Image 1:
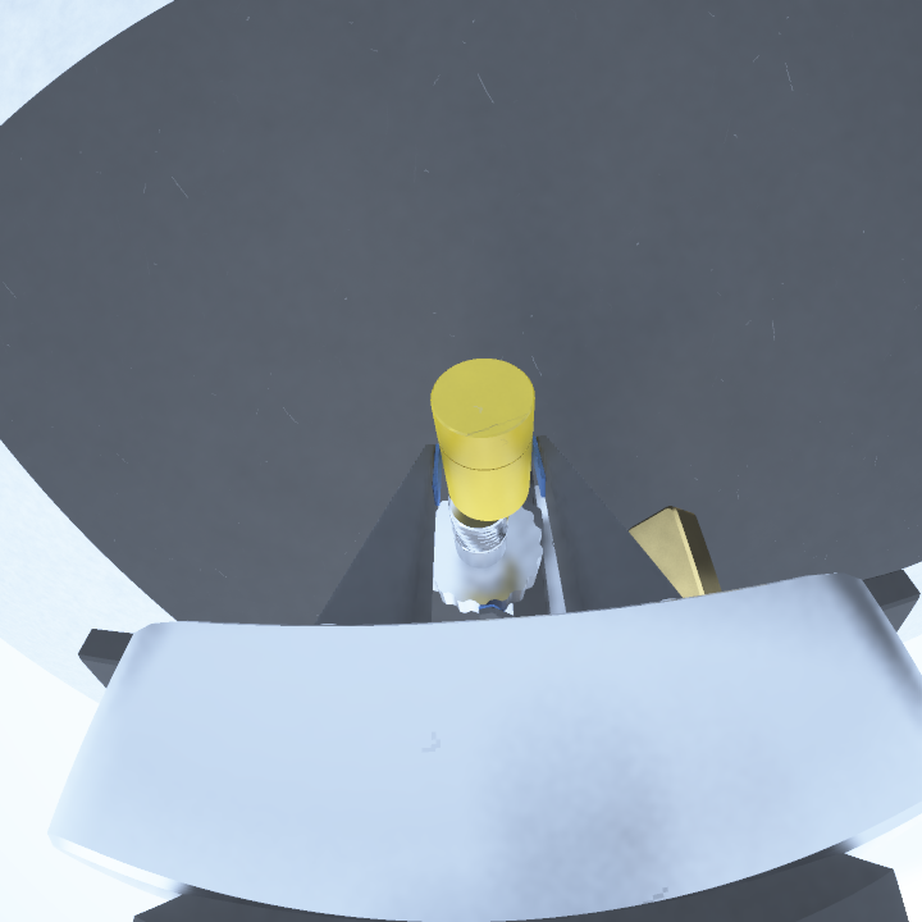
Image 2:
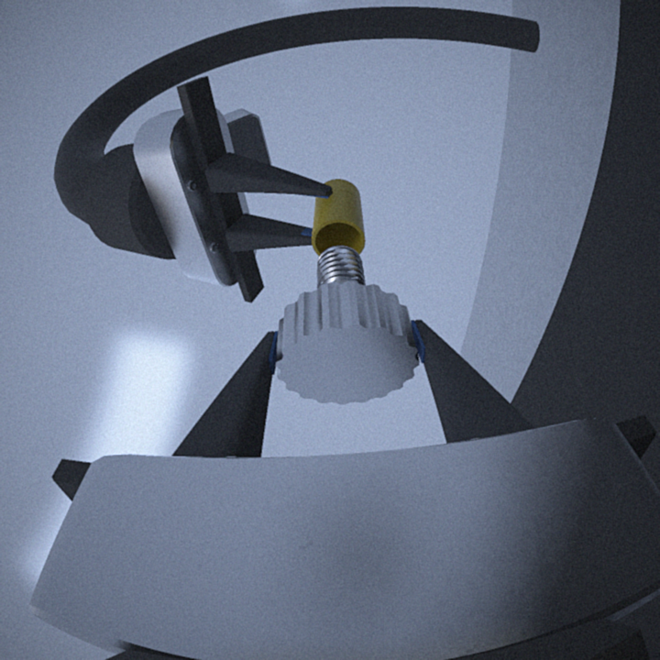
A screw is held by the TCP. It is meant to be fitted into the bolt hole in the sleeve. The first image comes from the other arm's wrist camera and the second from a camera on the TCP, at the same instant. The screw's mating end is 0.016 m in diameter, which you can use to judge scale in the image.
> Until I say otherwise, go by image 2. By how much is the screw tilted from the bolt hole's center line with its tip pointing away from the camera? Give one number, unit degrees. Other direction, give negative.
-1
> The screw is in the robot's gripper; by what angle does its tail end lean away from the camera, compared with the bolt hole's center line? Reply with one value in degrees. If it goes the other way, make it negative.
1
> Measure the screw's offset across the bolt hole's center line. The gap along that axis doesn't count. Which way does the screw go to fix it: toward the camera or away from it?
Toward the camera, 3 mm.
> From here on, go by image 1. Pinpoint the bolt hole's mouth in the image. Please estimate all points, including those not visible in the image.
[488, 484]
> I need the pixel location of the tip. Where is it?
[478, 501]
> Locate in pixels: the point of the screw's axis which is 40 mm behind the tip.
[481, 554]
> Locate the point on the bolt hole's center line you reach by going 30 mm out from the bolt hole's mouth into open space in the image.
[492, 536]
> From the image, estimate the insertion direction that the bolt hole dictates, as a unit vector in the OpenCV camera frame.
[-0.08, -0.54, -0.84]
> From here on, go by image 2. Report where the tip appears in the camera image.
[339, 262]
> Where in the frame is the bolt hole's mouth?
[338, 242]
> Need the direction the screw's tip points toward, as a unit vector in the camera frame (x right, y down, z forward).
[-0.04, -0.77, 0.63]
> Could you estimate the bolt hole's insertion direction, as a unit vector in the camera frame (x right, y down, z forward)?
[0.01, -0.76, 0.65]
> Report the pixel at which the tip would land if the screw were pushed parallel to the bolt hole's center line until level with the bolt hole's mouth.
[339, 248]
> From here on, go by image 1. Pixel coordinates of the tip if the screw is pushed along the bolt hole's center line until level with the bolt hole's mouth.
[476, 485]
